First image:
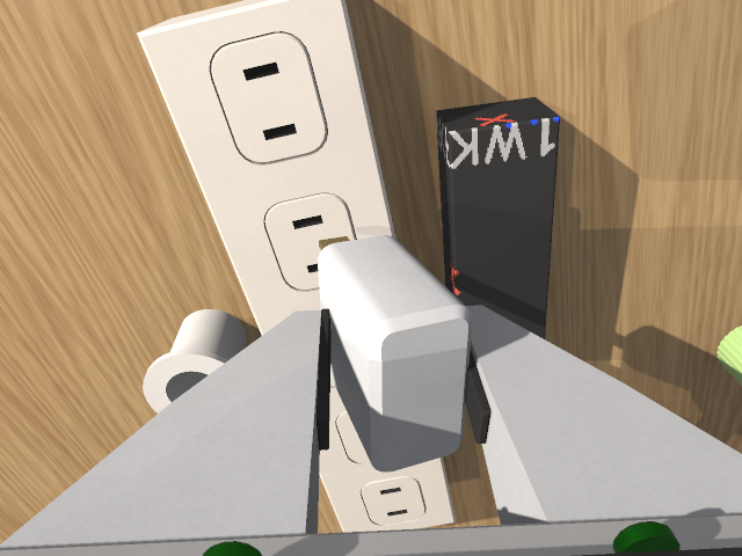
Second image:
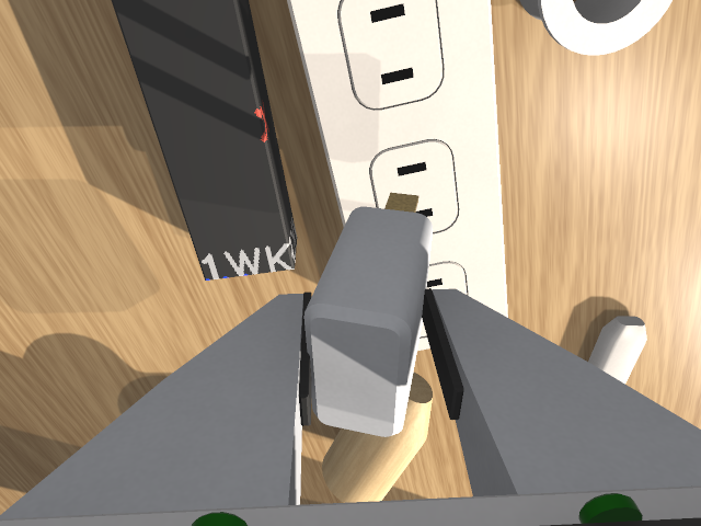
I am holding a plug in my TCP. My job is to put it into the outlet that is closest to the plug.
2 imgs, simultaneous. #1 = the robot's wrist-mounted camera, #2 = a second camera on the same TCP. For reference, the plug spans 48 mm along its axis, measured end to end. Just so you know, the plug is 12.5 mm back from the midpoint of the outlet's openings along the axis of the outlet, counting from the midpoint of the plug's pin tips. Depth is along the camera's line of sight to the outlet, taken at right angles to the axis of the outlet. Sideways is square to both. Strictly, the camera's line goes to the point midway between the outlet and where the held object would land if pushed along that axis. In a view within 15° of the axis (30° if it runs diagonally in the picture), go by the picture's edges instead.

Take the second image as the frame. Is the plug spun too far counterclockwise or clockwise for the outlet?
Clockwise
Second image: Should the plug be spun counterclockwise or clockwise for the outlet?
Counterclockwise
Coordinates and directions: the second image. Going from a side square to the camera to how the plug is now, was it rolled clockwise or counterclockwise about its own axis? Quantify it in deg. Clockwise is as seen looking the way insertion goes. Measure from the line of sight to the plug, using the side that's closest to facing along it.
counterclockwise, 11°
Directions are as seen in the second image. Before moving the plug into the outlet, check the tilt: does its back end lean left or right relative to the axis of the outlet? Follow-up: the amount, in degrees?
left, 18°
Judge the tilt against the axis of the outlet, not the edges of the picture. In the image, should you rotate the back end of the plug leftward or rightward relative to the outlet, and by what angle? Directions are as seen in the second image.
Rightward, 18°
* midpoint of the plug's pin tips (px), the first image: (333, 266)
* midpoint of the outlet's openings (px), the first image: (314, 245)
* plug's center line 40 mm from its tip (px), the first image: (403, 369)
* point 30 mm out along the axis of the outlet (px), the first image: (308, 318)
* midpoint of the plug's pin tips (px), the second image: (403, 220)
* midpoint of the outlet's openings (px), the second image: (415, 192)
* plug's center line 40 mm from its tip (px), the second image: (365, 346)
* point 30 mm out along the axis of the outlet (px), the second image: (439, 255)
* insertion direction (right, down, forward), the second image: [-0.05, -0.53, 0.85]
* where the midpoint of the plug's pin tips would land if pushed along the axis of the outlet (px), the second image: (396, 197)
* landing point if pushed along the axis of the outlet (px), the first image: (334, 240)
